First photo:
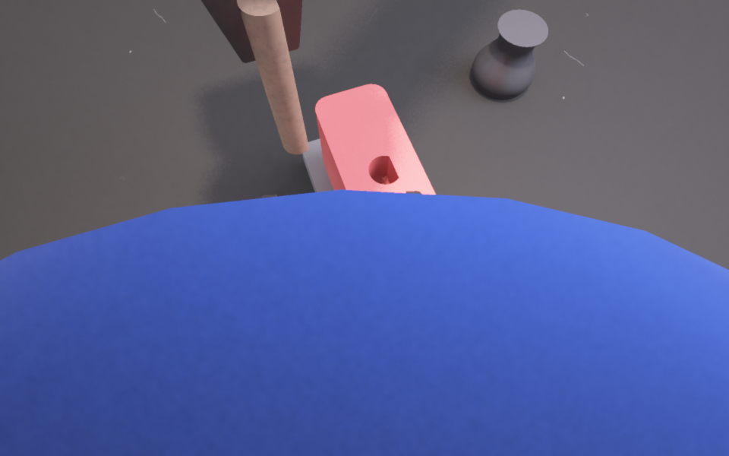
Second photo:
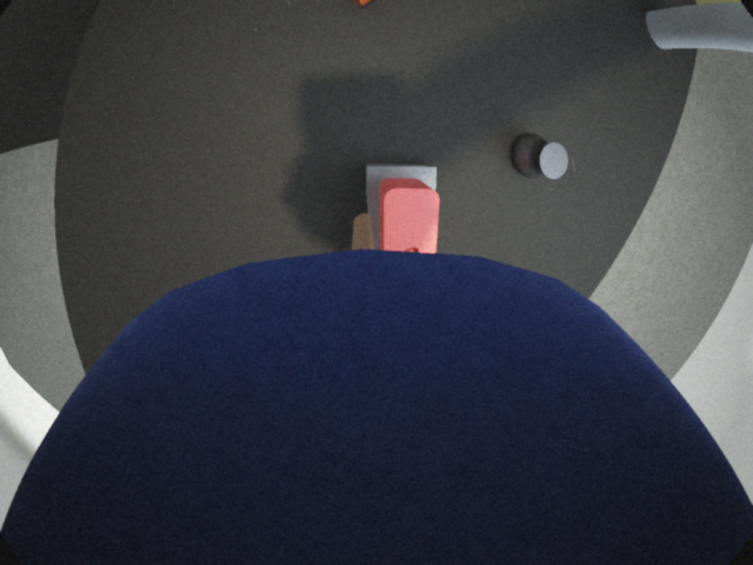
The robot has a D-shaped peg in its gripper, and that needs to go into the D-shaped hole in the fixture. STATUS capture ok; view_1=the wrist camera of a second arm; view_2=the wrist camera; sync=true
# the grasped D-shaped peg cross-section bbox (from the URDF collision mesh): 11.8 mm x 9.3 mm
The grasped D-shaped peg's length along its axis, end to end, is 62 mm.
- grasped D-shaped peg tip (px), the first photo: (297, 141)
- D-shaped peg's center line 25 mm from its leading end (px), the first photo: (286, 99)
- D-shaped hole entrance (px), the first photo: (384, 169)
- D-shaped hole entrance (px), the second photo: (412, 257)
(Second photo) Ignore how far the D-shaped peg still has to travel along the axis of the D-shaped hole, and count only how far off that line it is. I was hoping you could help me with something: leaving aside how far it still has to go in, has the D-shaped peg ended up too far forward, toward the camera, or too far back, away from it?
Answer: forward
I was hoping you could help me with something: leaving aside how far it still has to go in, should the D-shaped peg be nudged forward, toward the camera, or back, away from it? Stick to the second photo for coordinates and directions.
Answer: back
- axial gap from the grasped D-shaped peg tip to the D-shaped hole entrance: 3 mm
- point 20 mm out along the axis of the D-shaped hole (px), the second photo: (418, 272)
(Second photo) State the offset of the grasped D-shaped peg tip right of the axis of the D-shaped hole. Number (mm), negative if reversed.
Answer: -22
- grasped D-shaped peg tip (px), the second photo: (364, 223)
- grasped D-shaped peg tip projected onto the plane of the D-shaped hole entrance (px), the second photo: (363, 222)
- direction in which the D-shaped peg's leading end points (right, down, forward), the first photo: [-0.01, 0.36, 0.93]
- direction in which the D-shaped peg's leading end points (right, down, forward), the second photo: [-0.06, -0.46, 0.88]
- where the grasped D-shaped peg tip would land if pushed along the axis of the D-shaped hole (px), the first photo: (298, 145)
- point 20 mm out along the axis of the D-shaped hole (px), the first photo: (388, 140)
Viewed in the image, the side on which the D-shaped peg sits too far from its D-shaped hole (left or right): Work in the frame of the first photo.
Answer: Left
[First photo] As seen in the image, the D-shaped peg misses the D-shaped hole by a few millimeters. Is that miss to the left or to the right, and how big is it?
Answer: To the left, 33 mm
